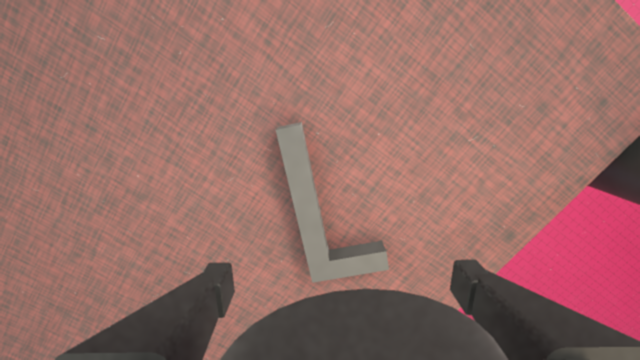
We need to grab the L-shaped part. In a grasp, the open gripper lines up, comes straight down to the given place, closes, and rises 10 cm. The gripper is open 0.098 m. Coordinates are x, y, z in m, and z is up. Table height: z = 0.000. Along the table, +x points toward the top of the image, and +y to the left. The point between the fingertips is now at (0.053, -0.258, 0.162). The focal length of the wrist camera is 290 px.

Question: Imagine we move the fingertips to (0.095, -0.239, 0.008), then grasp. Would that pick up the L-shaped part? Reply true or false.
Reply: true

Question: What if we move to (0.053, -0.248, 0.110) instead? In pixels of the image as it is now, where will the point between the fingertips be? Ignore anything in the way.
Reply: (320, 224)

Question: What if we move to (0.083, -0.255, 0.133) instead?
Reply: (332, 191)

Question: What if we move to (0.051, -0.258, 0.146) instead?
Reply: (339, 259)

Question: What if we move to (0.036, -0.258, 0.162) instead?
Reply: (341, 306)
